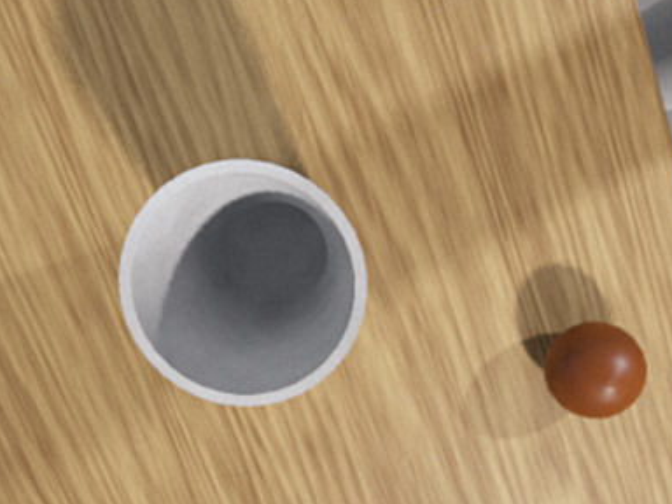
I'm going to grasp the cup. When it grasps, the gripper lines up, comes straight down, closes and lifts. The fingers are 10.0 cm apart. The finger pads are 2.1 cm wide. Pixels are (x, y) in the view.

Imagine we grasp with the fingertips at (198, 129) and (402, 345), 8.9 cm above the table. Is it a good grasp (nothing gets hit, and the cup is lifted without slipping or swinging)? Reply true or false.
true
